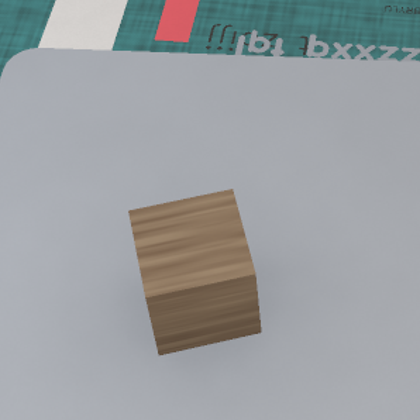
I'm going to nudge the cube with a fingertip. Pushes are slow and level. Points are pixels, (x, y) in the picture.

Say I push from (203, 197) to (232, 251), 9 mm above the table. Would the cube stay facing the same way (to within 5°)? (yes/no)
no

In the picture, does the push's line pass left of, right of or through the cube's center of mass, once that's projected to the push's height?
Right of it

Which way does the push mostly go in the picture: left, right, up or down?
down
